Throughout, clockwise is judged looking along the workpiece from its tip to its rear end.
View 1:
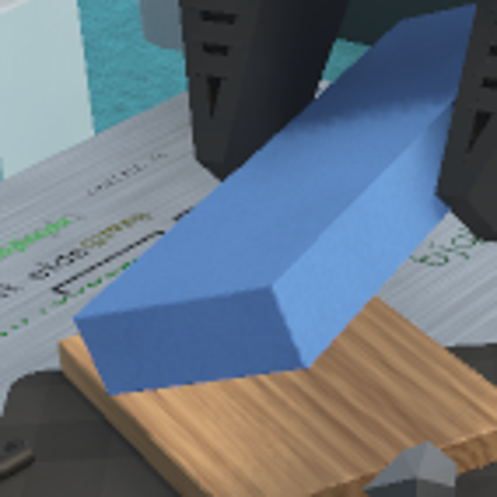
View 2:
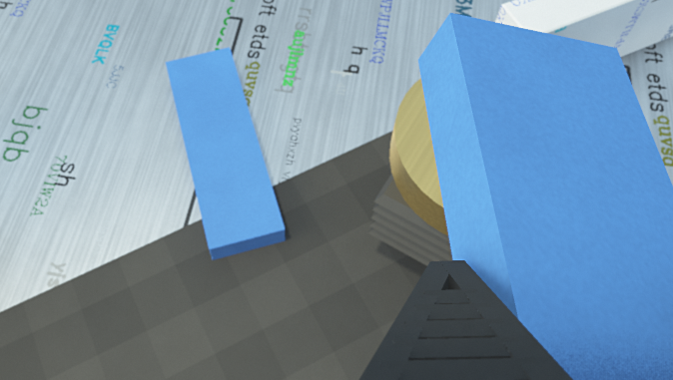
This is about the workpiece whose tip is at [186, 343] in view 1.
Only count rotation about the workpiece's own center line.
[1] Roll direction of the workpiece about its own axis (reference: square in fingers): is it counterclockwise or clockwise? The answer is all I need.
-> counterclockwise

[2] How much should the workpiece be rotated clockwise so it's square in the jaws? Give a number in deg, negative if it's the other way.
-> 18

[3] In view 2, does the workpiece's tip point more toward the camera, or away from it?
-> away
